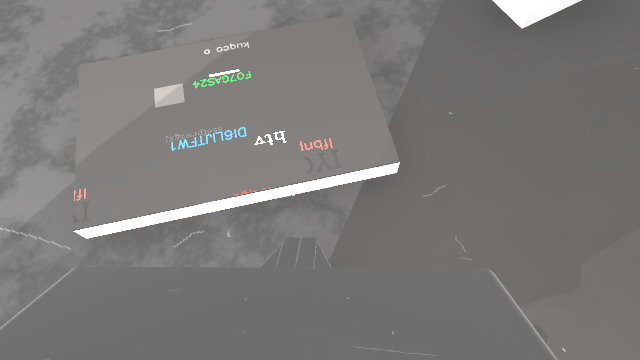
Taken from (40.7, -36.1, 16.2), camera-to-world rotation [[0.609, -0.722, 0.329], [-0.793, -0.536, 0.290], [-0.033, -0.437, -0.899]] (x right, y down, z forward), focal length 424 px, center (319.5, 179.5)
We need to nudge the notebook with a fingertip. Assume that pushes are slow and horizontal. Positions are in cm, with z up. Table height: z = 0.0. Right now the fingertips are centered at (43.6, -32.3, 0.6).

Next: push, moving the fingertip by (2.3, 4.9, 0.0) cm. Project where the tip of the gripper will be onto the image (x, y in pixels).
(245, 142)

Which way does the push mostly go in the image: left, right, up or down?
up

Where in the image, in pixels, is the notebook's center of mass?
(230, 116)

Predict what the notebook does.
It slides along with almost no turn.
